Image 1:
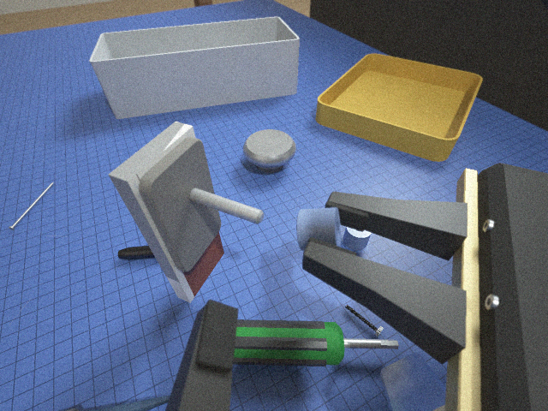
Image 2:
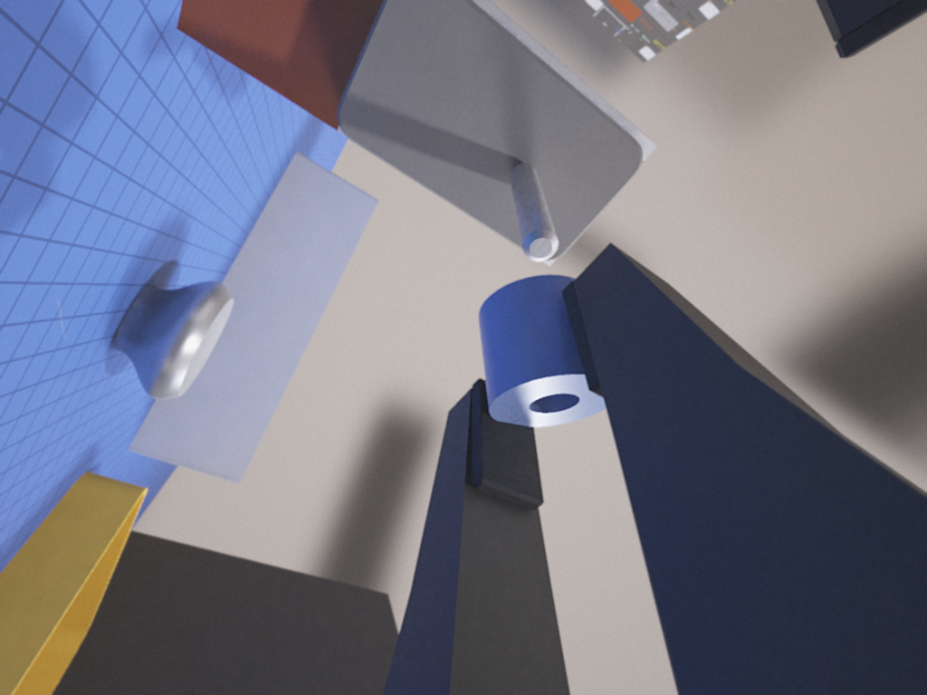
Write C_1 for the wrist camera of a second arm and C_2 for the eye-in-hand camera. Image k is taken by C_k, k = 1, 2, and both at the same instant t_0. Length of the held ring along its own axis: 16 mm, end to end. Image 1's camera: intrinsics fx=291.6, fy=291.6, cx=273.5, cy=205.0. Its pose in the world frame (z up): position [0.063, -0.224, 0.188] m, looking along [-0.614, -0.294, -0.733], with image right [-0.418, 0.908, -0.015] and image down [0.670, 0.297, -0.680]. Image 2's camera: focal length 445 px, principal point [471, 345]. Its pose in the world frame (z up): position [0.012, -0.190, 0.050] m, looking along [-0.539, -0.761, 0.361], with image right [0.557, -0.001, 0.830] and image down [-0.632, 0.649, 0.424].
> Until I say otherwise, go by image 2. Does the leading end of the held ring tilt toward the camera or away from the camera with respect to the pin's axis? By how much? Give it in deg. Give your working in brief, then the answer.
Leading end at [535, 310]
10 mm back along its center line: [546, 364]
If it were straight, that would be at [543, 350]
The difference has a component of 17.2 px away from the camera
At about 4.94 px/mm, that's 17.2 / 4.94 = 3.5 mm
Its back end leans asin(3.5 / 10) = 20° that way, so its leading end points toward the camera
Final answer: 20 degrees toward
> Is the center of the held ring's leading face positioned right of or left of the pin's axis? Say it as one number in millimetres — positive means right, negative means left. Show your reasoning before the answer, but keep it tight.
Leading end at [535, 310], pin at [540, 248]
Gap along the axis ≈ 19.0 mm
Pushed straight on, it lands at [525, 253]
Its miss has a component of 16.4 px left
Scale that way ≈ 5.23 px/mm
Offset = 16.4 / 5.23 = 3.1 mm
Final answer: -3.1
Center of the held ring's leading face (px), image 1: [301, 229]
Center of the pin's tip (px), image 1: [261, 218]
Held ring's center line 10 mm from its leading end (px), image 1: [323, 229]
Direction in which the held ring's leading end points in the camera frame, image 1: [-0.94, 0.05, 0.33]
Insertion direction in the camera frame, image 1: [-0.91, -0.30, 0.29]
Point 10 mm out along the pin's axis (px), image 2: [547, 275]
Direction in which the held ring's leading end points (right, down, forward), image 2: [-0.09, -0.86, 0.50]
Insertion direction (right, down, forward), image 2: [0.00, -0.65, 0.76]
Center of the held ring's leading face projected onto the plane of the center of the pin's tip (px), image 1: [264, 217]
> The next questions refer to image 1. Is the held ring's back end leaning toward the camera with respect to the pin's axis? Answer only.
Yes
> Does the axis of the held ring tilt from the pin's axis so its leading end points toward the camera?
No
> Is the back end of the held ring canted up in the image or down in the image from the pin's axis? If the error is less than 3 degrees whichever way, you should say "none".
Up
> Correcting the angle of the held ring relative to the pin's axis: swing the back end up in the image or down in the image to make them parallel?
Down
